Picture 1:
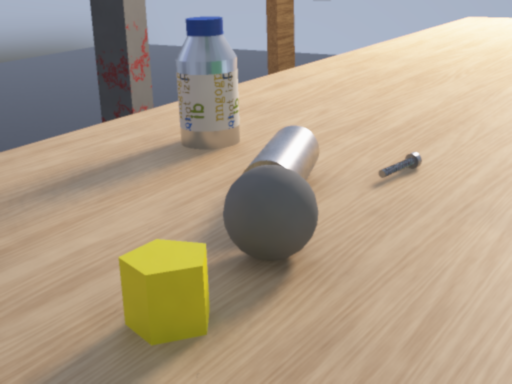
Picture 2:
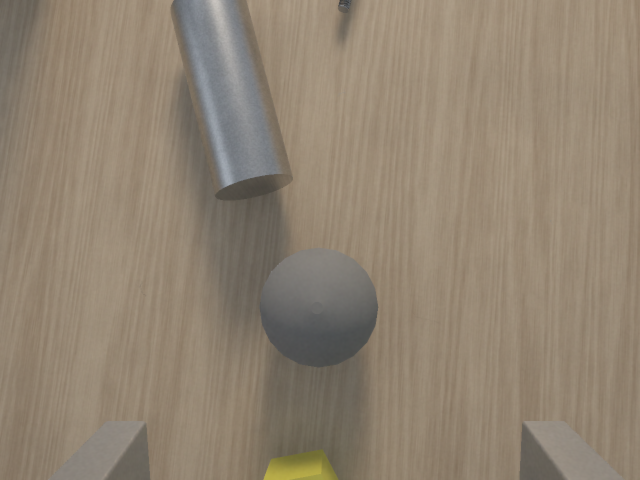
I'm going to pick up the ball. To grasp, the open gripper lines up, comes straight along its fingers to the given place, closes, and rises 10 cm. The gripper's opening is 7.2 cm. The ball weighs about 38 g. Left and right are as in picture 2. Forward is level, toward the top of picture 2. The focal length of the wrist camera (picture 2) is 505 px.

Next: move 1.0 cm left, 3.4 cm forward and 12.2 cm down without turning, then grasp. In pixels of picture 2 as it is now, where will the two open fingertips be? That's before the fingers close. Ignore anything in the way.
(229, 295) and (392, 294)

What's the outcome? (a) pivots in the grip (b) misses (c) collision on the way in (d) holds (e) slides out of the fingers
d

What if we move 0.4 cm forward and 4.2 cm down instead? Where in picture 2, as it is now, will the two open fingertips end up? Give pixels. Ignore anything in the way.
(204, 403) and (463, 403)

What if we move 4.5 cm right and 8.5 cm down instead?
(357, 389) and (558, 389)

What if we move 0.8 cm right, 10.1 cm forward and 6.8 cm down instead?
(252, 102) and (458, 98)
